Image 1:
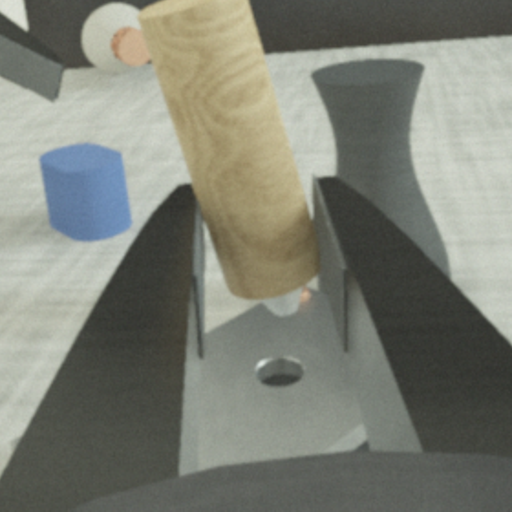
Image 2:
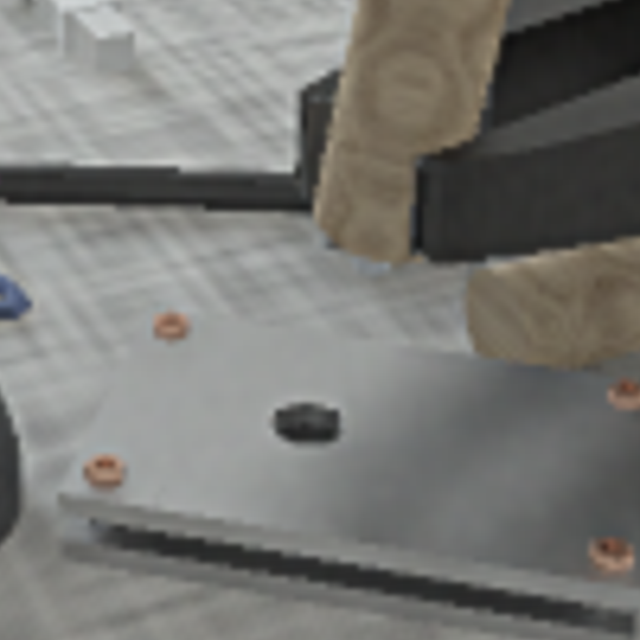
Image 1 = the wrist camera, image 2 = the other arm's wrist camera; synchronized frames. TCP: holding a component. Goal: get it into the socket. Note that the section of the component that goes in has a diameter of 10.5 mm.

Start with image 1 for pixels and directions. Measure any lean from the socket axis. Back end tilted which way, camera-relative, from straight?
Toward the camera.

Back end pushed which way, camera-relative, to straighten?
Away from the camera.

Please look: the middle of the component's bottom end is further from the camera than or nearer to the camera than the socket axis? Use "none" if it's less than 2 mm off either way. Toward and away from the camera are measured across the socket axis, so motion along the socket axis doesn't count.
nearer

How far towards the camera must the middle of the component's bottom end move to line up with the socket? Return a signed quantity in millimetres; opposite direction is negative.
-13
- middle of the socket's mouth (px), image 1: [279, 371]
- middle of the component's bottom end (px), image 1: [286, 308]
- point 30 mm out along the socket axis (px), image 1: [265, 247]
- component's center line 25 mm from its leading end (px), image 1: [251, 198]
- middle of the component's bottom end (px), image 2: [369, 266]
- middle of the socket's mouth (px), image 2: [308, 423]
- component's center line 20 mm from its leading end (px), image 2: [395, 159]
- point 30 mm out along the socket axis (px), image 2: [316, 256]
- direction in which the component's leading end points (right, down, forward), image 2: [-0.04, 0.68, 0.73]
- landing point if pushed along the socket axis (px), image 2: [361, 387]
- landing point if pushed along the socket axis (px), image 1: [296, 406]

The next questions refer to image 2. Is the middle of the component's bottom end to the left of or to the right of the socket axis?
right

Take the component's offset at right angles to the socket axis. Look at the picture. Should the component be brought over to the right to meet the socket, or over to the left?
left

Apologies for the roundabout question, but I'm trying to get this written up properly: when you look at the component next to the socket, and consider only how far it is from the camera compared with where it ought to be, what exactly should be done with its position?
Move it closer to the camera

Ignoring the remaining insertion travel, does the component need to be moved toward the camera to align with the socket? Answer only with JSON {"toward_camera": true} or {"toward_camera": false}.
{"toward_camera": true}
